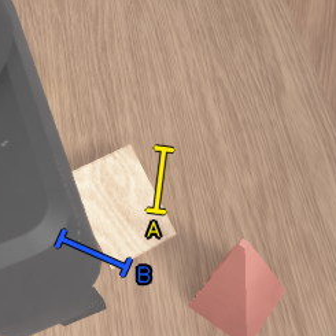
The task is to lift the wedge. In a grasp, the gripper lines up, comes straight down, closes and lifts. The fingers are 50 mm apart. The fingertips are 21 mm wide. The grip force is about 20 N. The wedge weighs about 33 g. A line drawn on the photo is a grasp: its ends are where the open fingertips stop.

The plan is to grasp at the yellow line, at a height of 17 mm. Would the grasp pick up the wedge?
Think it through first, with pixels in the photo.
Open fingertips: [156, 211] and [164, 149]
Way in: clear.
The fingers overlap it by 4 mm from their tips.
They meet a corner or a slope.
That's too steep for friction to hold.
Answer: No
